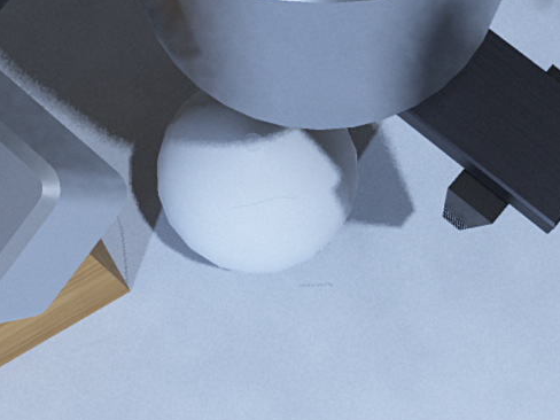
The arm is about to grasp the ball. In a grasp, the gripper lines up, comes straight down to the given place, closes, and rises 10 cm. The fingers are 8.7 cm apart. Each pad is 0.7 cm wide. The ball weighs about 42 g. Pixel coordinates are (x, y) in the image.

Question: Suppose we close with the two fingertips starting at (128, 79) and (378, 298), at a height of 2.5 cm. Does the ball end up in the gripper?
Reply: Yes.
